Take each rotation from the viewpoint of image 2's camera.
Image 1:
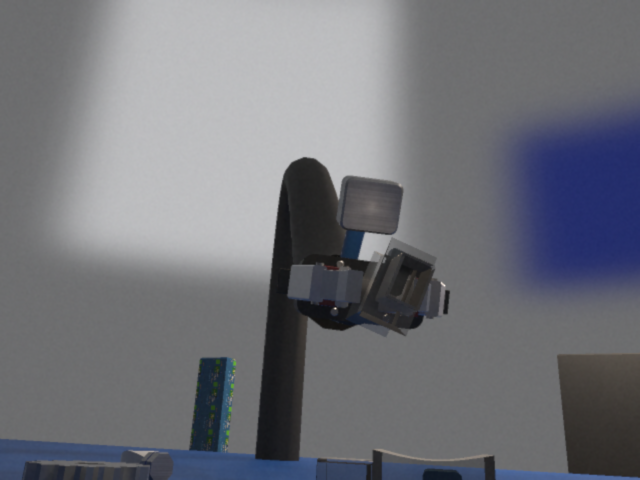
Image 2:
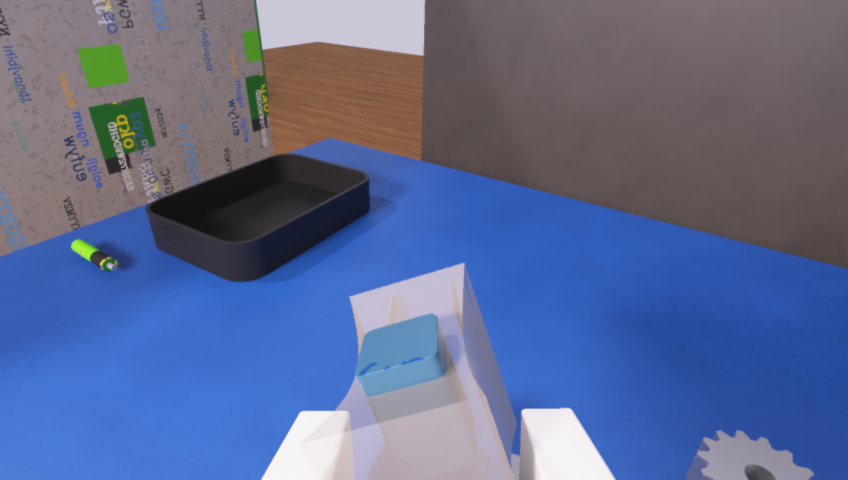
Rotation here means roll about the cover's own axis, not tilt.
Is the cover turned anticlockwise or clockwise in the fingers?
anticlockwise
